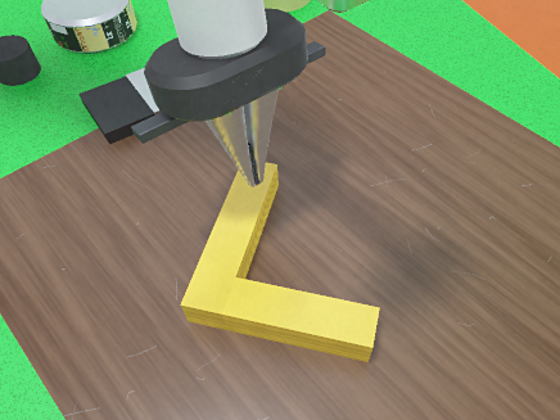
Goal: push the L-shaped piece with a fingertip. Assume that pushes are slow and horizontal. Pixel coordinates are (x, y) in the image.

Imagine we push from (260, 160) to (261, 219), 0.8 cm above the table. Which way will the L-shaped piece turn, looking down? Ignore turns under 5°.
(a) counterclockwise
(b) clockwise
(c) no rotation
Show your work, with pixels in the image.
In the image, it goes mostly down.
The center of mass is at (261, 269).
The push's line passes through the center of mass.
Pushing down, through the center of mass, slides it with almost no turn.
Answer: c
